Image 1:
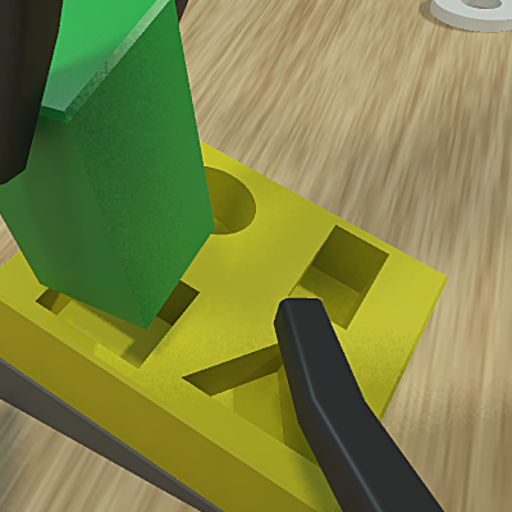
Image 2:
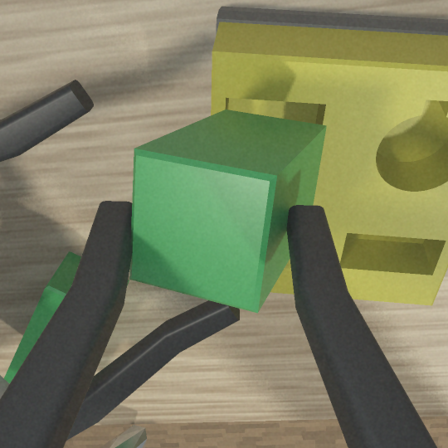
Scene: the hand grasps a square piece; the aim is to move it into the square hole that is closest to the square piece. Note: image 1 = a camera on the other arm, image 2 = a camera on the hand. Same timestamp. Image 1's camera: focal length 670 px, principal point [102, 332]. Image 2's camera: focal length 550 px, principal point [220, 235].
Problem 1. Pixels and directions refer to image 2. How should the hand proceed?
Tilt the square piece's rear end 14 degrees right and 19 degrees away from the camera, pivoting on its tip. Move the square piece 0.6 mm right and 0.8 mm away from the camera. Then guide it straight in.
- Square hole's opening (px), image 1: [120, 296]
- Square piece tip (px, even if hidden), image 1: [127, 259]
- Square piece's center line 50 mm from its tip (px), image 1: [73, 112]
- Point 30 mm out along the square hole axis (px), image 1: [140, 223]
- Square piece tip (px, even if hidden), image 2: [269, 167]
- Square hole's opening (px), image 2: [271, 144]
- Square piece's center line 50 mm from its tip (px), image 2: [220, 210]
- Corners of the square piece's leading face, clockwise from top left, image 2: [229, 112], [323, 128], [307, 220], [220, 201]
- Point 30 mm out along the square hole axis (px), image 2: [270, 191]
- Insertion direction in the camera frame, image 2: [0.08, -0.64, 0.76]
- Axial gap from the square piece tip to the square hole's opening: 16.4 mm
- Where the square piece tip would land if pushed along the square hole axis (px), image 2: [269, 142]
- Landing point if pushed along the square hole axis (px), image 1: [116, 296]

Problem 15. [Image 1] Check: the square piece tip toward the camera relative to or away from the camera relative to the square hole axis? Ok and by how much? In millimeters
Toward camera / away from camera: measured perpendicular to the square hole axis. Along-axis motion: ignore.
Toward, 0.3 mm
